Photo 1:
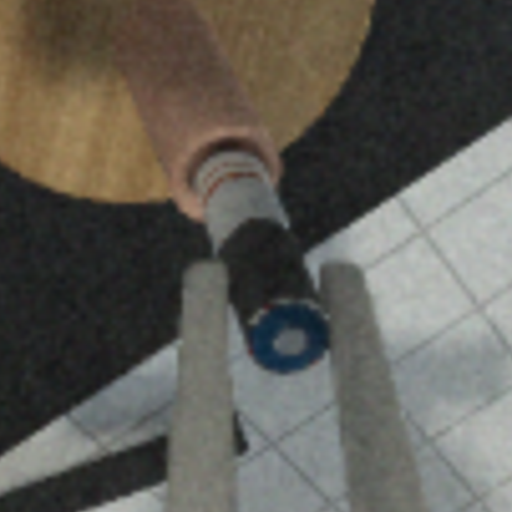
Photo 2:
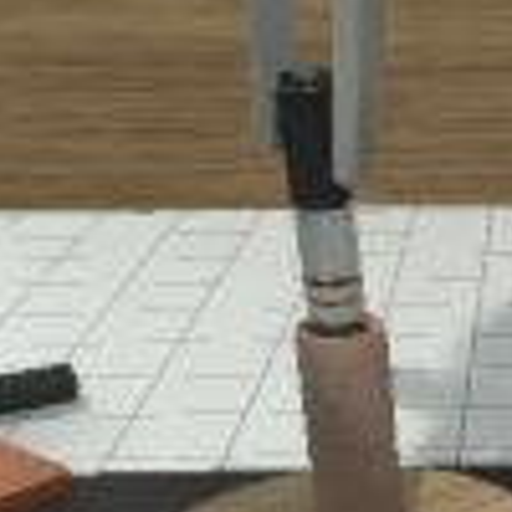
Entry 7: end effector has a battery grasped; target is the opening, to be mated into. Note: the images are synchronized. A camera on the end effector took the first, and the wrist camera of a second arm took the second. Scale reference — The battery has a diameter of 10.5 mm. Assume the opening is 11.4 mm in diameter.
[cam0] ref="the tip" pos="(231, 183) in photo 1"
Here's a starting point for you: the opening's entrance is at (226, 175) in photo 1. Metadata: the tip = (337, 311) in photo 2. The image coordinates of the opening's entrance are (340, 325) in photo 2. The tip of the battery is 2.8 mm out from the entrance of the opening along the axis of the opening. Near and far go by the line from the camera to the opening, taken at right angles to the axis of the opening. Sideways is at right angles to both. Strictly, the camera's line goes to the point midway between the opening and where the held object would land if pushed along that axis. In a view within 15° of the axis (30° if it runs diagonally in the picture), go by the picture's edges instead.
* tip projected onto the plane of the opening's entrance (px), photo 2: (338, 326)
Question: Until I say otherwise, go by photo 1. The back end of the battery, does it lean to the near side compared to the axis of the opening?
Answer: yes
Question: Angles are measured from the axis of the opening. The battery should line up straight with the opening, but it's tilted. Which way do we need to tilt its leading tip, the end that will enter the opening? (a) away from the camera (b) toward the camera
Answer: b
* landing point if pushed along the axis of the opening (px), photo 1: (226, 173)
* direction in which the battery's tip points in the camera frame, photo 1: [-0.15, -0.49, 0.86]
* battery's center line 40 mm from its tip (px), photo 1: (283, 321)
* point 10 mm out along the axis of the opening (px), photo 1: (244, 213)
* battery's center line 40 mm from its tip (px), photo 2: (308, 101)
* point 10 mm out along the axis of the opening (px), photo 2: (334, 273)
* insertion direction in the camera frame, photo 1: [-0.24, -0.60, 0.76]
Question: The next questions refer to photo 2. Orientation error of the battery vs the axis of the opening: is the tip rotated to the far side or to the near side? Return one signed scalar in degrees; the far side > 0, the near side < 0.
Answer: 10
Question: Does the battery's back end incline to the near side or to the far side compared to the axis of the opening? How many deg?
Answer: near side, 10 degrees
